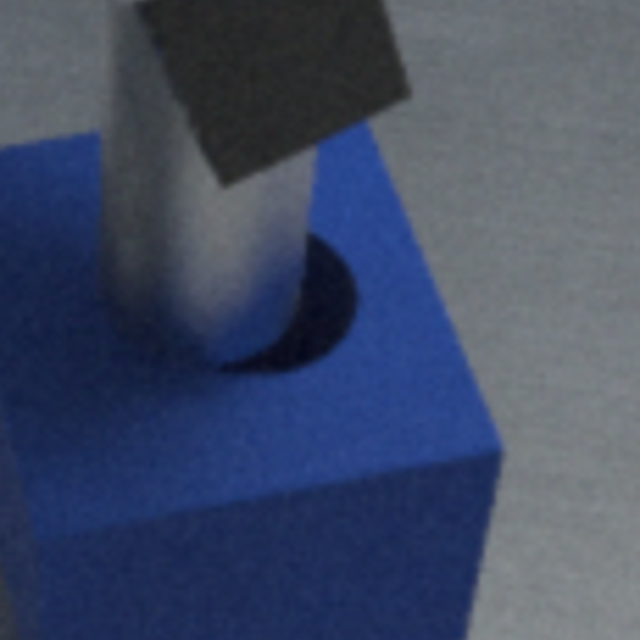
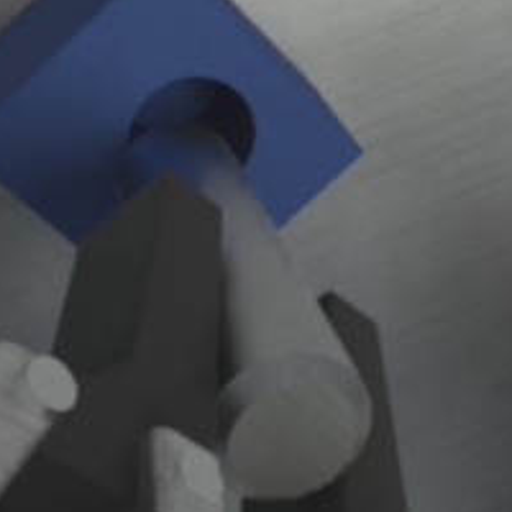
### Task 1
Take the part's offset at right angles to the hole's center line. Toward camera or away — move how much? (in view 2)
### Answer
3 mm toward the camera.
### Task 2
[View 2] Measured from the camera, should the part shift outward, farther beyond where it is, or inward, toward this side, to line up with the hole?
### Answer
Inward
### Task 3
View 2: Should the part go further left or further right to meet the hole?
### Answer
right
